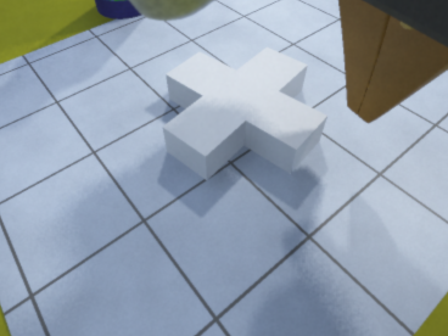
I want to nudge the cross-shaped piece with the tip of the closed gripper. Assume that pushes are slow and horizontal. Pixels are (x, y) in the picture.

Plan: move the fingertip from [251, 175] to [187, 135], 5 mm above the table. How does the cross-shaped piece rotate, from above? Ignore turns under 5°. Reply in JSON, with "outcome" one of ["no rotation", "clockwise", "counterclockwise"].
{"outcome": "clockwise"}
